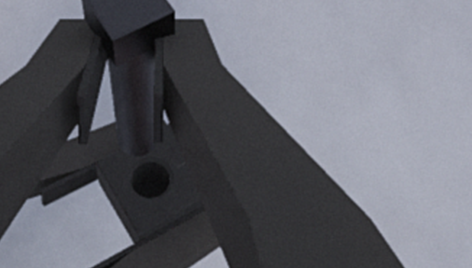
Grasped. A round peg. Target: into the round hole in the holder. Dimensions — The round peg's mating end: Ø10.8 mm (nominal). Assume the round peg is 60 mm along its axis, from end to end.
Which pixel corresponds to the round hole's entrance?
(150, 178)

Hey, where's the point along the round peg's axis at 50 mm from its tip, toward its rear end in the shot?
(129, 27)

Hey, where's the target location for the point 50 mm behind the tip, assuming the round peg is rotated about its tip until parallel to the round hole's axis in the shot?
(130, 27)

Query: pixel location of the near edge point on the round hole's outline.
(151, 196)

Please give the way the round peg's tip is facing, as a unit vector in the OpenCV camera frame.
[-0.05, 0.61, 0.79]

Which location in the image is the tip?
(138, 137)

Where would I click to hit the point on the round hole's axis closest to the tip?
(148, 132)

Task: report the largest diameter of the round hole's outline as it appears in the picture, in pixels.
39 px

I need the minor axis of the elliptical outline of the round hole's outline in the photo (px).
36 px

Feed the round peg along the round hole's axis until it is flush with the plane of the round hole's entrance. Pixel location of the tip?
(141, 182)
